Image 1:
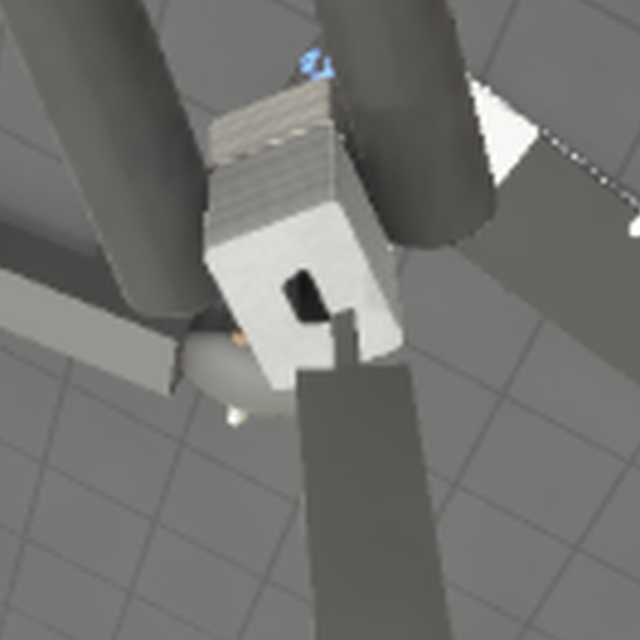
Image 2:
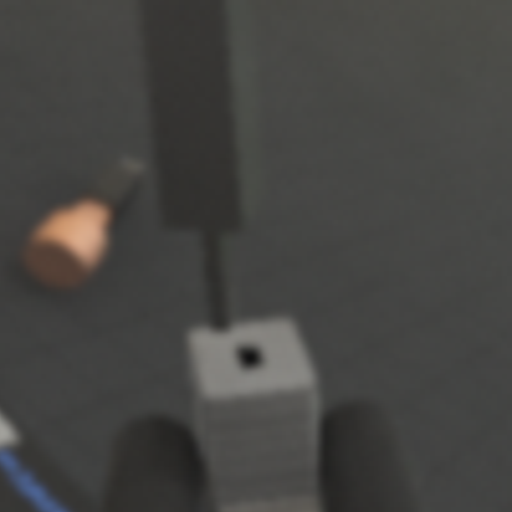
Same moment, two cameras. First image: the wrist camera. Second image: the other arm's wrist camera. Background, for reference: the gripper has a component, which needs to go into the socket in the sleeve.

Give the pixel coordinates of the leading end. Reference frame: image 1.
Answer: [343, 331]

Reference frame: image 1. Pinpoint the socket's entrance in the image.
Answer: [305, 299]

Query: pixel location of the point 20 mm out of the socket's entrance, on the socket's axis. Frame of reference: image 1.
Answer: [309, 441]

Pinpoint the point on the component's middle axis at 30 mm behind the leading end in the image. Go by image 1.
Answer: [370, 574]

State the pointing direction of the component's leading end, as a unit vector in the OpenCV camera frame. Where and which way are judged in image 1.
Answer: [-0.10, -0.66, 0.74]

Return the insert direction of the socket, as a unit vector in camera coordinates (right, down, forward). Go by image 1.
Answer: [-0.07, -0.64, 0.76]

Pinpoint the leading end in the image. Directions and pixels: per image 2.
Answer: [224, 324]

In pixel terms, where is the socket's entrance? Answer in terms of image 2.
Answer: [250, 356]

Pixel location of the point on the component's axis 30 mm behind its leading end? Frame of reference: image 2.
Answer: [200, 41]

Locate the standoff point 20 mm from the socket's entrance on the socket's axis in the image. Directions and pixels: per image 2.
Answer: [240, 177]

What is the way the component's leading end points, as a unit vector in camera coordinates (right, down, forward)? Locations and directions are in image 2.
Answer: [0.05, 0.92, 0.38]

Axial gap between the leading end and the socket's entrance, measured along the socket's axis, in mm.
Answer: 2.9 mm

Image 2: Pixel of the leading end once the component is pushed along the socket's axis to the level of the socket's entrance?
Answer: [226, 348]

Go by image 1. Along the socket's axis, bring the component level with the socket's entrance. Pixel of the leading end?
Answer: [342, 312]

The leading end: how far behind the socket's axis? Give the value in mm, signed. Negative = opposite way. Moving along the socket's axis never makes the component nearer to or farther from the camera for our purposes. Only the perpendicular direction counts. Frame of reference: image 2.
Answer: +1.9

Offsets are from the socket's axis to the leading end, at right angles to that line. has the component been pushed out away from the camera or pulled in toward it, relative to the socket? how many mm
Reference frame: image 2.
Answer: pushed out away from the camera, 1.9 mm

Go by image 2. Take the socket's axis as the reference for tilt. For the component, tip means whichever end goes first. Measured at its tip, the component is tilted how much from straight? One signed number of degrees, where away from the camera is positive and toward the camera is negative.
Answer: -2°

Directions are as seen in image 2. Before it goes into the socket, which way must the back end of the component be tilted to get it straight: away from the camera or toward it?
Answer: The back end must be tilted 2° toward the camera.

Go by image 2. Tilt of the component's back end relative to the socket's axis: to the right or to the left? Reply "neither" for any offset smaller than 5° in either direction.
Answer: neither

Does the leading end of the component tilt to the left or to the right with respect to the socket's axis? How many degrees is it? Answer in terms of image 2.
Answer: right, 1°

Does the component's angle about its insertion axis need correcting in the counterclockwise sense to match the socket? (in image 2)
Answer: Yes.

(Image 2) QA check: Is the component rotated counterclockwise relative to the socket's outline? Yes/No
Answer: No
